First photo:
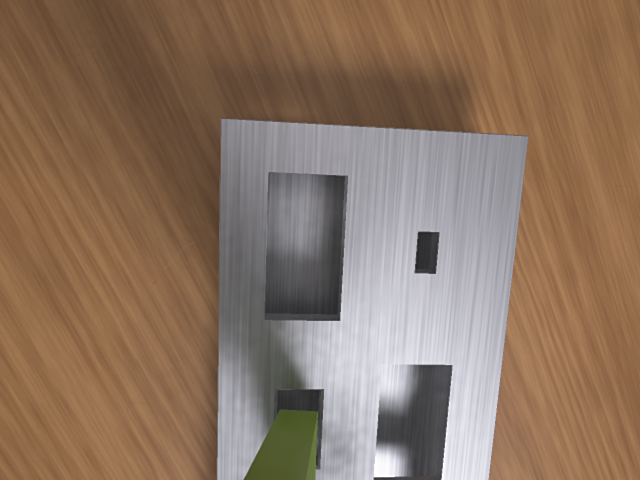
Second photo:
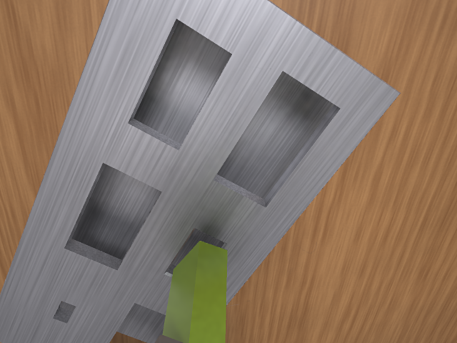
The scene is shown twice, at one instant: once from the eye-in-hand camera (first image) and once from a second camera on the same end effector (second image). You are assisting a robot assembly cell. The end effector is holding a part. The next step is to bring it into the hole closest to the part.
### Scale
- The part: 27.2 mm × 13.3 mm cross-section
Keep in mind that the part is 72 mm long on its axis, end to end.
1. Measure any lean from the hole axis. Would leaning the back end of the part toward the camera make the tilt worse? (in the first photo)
Yes
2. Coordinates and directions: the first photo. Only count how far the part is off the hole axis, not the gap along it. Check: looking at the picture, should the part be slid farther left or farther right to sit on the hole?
Farther right
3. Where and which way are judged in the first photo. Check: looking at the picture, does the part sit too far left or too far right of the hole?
Too far left
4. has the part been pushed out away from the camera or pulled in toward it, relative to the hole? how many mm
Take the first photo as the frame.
pushed out away from the camera, 4.9 mm
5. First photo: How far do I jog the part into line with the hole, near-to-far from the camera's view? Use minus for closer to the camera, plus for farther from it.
-4.9 mm
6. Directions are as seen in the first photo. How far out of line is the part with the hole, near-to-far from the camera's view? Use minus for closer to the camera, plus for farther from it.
+4.9 mm
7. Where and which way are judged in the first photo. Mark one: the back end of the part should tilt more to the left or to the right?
right
